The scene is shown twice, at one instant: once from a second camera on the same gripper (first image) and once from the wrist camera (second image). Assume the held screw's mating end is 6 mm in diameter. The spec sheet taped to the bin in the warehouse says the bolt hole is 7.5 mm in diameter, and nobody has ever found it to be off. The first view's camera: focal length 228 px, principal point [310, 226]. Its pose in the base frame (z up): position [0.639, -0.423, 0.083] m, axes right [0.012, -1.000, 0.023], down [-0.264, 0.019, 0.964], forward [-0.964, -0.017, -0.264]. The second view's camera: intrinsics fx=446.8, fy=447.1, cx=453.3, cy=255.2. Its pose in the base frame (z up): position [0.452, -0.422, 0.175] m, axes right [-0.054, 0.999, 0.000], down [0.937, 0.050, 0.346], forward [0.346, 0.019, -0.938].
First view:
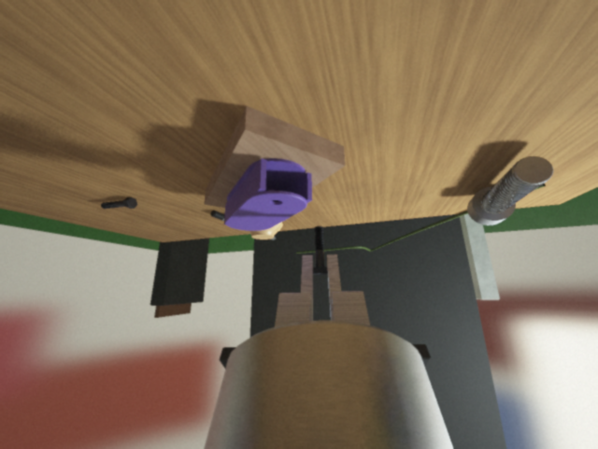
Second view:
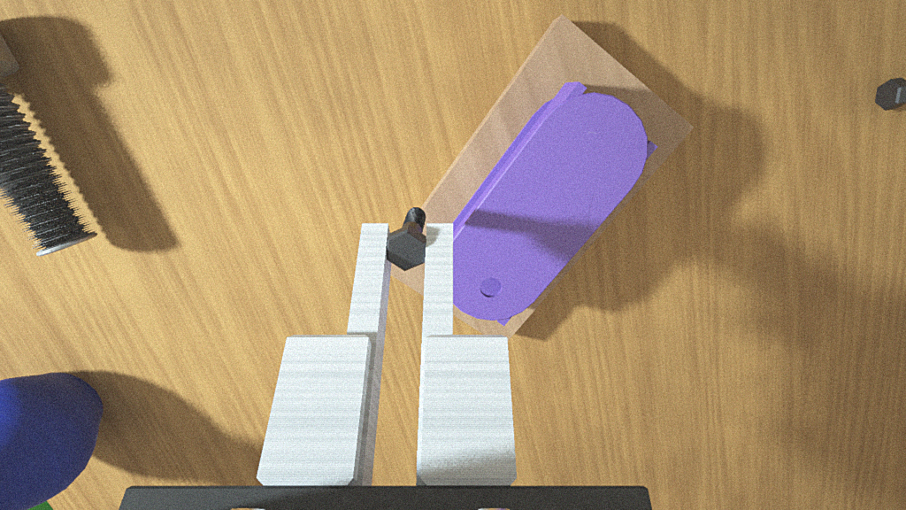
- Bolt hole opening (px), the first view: [276, 202]
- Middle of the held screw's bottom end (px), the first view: [318, 226]
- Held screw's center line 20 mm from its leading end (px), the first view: [319, 256]
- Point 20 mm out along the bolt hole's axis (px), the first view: [275, 236]
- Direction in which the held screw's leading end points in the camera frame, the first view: [-0.02, -0.96, 0.26]
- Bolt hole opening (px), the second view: [490, 287]
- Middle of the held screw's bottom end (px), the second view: [416, 216]
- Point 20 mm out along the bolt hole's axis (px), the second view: [496, 315]
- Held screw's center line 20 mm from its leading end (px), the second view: [410, 236]
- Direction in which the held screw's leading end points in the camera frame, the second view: [0.00, -0.35, 0.94]
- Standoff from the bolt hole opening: 8 mm
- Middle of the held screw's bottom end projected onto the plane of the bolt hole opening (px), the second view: [418, 209]
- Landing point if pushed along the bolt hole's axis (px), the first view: [318, 215]

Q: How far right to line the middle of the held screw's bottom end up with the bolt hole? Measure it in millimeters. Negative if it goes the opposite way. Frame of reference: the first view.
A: -27

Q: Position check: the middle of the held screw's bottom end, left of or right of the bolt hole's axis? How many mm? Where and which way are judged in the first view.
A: 27 mm right

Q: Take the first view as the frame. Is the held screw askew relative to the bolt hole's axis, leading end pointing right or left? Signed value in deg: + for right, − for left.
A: 0.0

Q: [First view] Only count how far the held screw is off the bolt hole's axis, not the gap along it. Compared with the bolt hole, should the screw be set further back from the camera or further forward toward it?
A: Further forward

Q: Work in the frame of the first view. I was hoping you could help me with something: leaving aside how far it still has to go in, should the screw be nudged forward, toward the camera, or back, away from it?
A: forward

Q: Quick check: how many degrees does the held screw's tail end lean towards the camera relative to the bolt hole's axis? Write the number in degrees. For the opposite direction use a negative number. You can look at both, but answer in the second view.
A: 0.0
